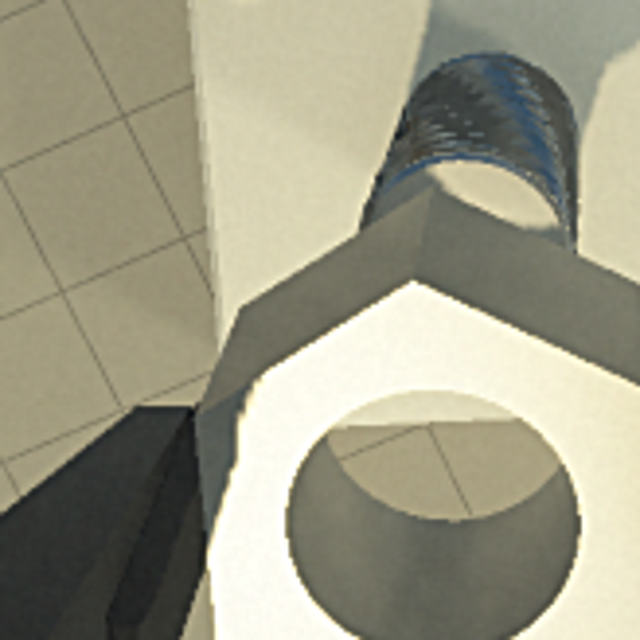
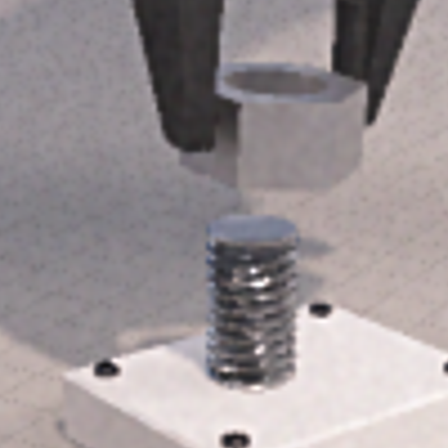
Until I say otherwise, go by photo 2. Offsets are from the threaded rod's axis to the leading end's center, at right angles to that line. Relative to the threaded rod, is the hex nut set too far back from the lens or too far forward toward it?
Too far forward toward the lens, 4.0 mm.
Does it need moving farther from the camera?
Yes.
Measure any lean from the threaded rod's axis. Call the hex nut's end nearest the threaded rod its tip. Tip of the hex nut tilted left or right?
Left
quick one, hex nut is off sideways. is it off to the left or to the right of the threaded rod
to the right
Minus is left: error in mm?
2.8 mm
